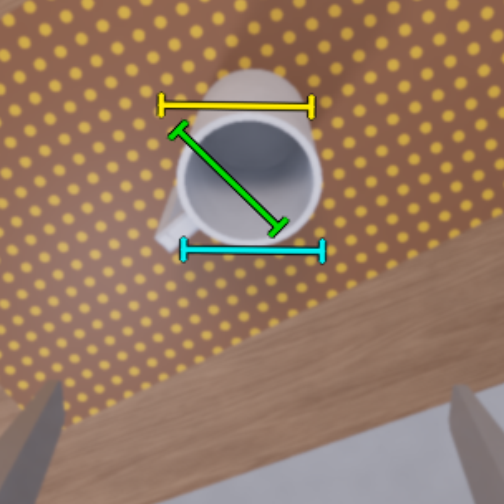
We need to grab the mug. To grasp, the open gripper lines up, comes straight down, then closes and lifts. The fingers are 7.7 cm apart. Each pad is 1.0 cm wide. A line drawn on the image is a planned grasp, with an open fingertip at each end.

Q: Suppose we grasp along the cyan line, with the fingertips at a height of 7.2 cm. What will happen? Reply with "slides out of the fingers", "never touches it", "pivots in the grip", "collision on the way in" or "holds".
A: collision on the way in
